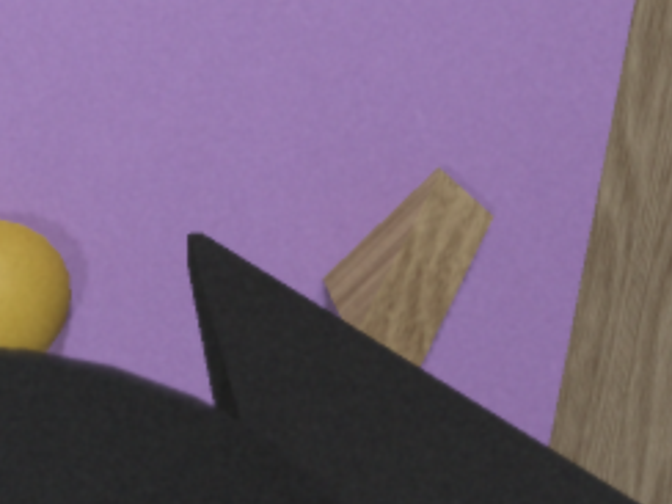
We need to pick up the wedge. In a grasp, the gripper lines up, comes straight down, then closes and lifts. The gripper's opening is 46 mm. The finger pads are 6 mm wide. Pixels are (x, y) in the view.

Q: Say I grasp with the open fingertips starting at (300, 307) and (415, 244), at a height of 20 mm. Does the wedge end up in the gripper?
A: No
